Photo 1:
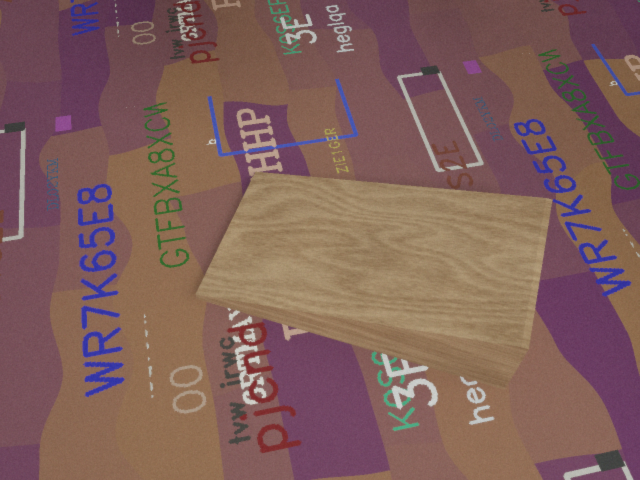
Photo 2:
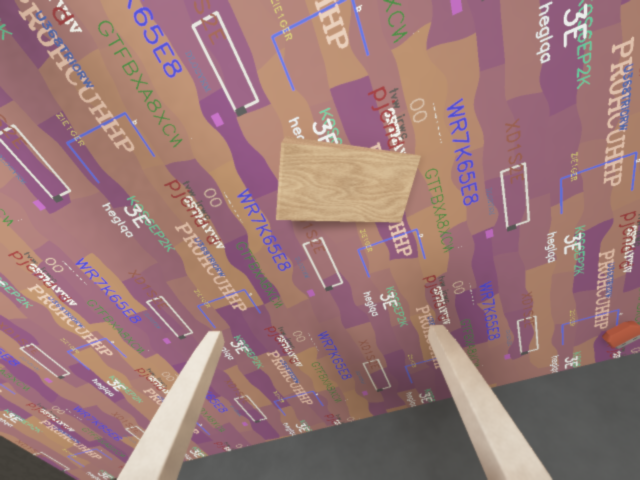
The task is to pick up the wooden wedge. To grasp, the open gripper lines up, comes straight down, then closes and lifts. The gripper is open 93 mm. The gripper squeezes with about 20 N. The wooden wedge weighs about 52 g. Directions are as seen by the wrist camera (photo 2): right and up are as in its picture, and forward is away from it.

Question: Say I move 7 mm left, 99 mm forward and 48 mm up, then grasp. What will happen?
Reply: The fingers miss it, and close on air.

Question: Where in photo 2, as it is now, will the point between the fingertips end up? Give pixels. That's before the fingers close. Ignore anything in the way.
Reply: (314, 232)
